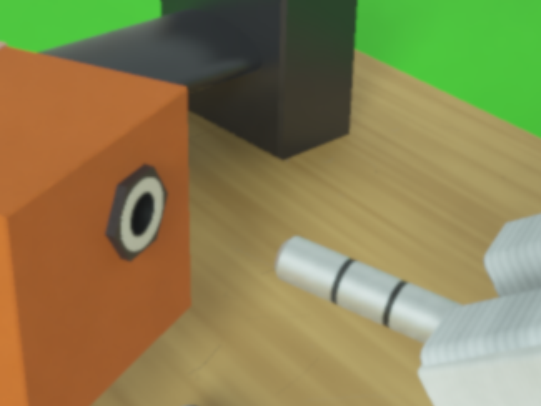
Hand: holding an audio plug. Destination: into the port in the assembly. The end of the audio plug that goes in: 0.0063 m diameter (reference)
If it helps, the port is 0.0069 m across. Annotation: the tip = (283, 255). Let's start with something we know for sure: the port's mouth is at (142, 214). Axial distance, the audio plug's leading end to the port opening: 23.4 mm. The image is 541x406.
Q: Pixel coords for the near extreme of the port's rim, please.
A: (131, 211)

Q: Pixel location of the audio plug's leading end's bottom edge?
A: (277, 270)

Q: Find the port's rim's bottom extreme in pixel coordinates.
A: (135, 237)

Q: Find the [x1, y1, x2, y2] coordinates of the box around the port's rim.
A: [129, 191, 155, 237]

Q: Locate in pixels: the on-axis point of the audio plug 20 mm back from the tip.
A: (418, 313)

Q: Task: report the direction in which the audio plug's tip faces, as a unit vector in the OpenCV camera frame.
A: [-0.82, -0.35, 0.45]

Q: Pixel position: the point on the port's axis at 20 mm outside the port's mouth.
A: (265, 250)

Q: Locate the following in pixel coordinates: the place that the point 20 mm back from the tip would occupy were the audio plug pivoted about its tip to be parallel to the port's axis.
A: (424, 296)

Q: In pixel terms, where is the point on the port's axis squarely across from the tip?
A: (287, 256)

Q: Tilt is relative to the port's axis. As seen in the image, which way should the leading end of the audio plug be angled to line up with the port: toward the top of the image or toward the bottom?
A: bottom

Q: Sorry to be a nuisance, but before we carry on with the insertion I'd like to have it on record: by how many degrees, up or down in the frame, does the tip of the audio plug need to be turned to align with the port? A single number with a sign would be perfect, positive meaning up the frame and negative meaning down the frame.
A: -7°

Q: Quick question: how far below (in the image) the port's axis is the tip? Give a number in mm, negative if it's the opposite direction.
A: 0.0

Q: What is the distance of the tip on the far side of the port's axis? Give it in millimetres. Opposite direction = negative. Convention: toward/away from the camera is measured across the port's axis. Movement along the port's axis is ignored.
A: -1.5

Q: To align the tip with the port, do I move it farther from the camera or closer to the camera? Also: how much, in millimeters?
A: farther, 1.5 mm
